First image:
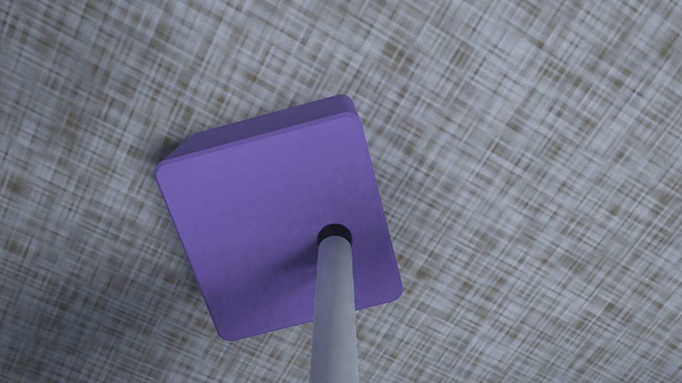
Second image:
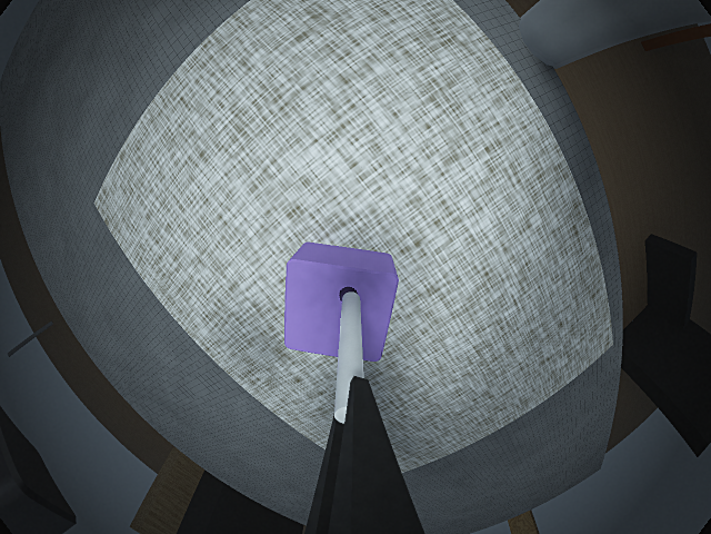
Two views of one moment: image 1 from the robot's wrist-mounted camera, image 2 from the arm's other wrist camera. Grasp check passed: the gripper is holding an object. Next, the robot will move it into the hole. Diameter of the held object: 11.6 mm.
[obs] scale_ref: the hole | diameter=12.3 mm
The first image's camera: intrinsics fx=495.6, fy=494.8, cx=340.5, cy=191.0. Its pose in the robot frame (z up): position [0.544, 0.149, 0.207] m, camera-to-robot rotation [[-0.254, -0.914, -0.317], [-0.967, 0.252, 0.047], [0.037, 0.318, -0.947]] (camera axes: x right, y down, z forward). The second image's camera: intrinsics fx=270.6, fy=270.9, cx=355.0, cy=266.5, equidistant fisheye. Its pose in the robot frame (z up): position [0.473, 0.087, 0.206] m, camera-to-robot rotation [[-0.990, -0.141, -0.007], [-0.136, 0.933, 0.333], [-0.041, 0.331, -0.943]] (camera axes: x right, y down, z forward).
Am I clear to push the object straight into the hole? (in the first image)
Not yet. Tilt the object's rear end 3.6 degrees toward the viewer, pivoting on its tip. Shift the object 2 mm toward the viewer. Then guide it straight in.
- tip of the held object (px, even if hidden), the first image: (334,249)
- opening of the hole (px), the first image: (334,240)
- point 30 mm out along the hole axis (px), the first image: (337,281)
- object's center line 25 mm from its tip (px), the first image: (334,289)
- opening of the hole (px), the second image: (348,295)
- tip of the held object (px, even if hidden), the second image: (351,299)
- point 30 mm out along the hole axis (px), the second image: (344,319)
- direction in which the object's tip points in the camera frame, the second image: [-0.01, -0.38, 0.93]
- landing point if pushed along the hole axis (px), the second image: (351,297)
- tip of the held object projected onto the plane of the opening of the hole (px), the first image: (334,245)
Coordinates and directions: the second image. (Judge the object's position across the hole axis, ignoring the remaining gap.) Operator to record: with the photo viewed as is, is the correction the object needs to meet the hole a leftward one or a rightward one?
Leftward
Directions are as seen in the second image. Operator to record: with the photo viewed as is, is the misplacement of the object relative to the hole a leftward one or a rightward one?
Rightward
